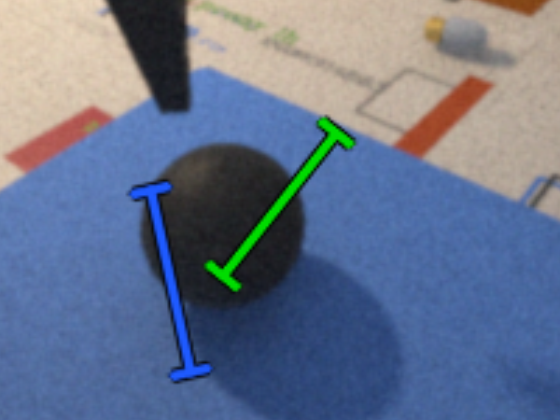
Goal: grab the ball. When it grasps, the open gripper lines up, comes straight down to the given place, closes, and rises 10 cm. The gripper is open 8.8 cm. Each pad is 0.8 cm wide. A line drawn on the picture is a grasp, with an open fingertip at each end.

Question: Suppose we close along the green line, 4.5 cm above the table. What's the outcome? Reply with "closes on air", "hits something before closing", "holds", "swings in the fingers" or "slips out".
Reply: slips out
